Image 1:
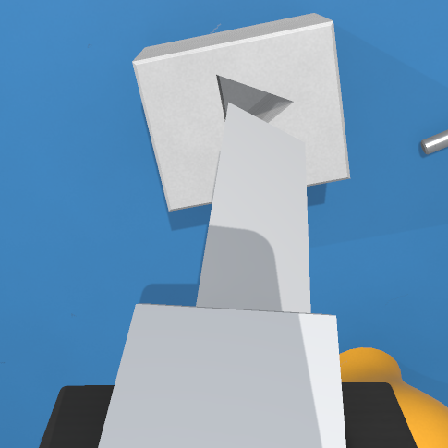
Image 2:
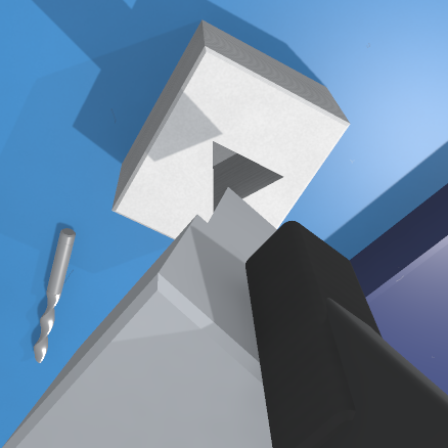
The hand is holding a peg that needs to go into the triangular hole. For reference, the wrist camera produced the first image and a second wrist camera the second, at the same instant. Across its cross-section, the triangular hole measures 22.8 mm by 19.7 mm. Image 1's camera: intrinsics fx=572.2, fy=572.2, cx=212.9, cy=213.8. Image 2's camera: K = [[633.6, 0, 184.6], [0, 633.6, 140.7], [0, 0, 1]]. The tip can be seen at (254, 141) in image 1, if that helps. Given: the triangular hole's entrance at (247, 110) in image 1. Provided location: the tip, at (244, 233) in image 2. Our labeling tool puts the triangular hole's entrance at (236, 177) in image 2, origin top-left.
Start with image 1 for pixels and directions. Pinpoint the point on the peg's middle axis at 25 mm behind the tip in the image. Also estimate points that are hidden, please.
(248, 211)
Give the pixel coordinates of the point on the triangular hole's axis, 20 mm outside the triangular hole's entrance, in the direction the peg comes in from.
(251, 129)
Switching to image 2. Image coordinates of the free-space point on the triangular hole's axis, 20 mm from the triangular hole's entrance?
(242, 213)
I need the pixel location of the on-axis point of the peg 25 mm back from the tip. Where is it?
(234, 266)
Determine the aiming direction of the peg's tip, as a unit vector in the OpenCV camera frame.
[0.17, -0.12, 0.98]
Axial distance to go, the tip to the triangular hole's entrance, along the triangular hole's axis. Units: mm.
29.5 mm
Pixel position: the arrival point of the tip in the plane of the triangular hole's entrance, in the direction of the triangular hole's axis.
(235, 177)
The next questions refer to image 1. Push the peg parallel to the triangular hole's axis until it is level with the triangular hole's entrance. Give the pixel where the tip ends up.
(247, 112)
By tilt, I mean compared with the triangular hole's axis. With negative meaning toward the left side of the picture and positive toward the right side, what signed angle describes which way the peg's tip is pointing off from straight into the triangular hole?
+6°
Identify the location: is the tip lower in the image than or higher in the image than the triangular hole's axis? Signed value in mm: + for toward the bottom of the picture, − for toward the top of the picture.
0.4
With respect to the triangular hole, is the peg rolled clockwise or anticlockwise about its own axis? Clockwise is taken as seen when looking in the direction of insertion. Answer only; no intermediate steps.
Clockwise
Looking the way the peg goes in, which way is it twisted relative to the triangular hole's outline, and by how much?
Clockwise, 10°
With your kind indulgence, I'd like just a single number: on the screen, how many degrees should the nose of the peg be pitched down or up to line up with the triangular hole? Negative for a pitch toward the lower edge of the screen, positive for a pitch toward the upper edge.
-18°
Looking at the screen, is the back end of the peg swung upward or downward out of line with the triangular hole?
downward
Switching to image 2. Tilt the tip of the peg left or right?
Left
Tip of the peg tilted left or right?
Right
